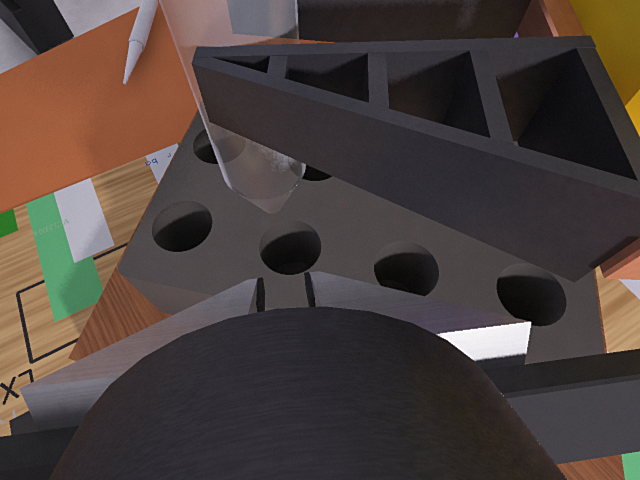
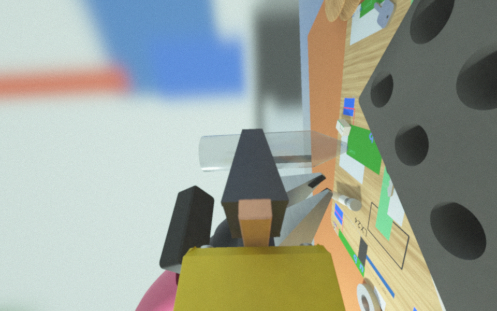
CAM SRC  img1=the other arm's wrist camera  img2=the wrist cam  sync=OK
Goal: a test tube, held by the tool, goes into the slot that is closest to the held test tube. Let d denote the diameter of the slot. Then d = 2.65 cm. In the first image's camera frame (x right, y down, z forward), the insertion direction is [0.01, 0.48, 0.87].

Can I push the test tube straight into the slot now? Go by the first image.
Not yet. Move the test tube 4.3 mm right and 3.1 mm away from the camera. Then guide it straight in.
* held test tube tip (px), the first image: x=272, y=206
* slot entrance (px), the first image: x=290, y=246
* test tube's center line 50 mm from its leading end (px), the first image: x=247, y=83
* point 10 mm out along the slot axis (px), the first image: x=288, y=234
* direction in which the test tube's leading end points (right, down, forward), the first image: [0.02, 0.47, 0.88]
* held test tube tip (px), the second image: x=346, y=147
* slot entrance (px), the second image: x=409, y=144
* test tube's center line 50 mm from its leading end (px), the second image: x=268, y=150
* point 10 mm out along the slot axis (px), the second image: x=393, y=145
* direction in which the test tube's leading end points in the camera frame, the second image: [1.00, -0.05, -0.06]
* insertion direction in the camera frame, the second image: [1.00, -0.04, -0.04]
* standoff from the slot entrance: 36.0 mm
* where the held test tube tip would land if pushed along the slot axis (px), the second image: x=403, y=144
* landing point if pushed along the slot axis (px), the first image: x=281, y=254
